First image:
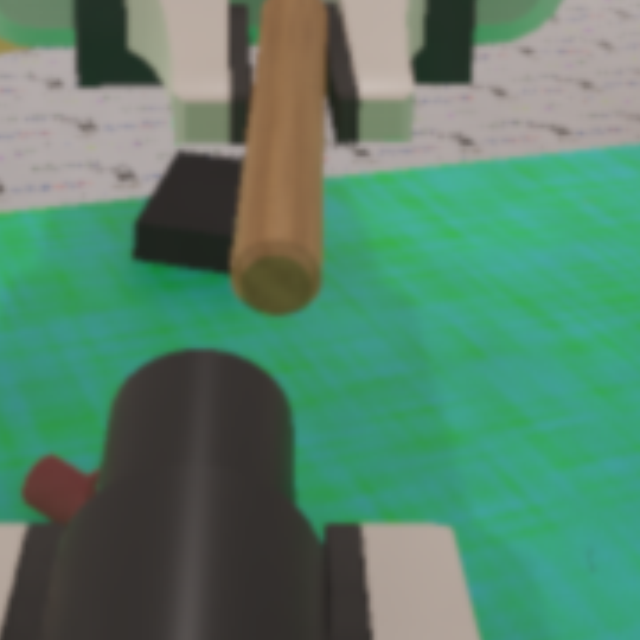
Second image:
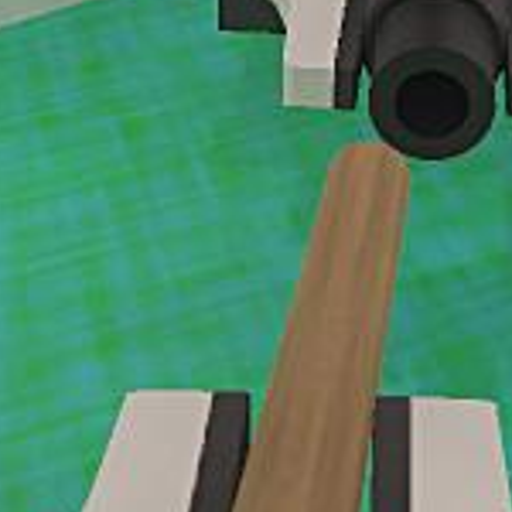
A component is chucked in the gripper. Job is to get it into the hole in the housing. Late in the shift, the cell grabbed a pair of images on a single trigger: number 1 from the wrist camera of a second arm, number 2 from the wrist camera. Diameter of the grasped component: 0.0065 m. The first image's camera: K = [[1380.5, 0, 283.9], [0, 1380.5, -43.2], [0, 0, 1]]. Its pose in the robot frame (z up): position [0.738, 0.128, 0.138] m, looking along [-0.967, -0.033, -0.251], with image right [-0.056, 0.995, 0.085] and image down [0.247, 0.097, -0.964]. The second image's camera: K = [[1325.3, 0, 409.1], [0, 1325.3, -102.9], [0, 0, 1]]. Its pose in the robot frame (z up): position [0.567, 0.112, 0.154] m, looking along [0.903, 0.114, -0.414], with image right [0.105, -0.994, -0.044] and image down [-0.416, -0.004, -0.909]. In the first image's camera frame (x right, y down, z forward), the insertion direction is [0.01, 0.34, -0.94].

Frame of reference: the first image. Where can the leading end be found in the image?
[275, 284]

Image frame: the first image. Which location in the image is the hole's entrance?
[201, 426]

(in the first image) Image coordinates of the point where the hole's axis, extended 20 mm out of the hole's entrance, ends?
[213, 248]

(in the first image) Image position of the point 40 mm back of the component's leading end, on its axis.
[292, 35]

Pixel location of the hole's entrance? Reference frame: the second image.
[431, 104]

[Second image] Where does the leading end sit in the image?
[370, 173]

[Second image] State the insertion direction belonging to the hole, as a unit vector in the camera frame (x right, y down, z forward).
[0.03, -0.33, 0.94]

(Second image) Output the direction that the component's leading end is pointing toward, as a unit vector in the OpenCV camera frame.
[0.08, -0.29, 0.96]

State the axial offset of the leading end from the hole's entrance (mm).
14 mm

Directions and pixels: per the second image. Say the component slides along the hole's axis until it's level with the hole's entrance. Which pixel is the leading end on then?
[380, 91]

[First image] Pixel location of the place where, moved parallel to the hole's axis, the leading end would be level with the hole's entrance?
[276, 412]

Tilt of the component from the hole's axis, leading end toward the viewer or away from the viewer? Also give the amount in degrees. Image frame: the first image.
Away, 3°

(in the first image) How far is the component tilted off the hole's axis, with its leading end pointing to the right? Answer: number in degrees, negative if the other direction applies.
-3

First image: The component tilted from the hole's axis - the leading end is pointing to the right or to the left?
Left

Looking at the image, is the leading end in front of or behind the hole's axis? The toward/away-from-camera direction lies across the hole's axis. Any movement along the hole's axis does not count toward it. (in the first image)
In front

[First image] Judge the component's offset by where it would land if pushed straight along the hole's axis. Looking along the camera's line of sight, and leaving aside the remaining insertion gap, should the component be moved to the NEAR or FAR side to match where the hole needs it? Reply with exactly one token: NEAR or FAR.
FAR
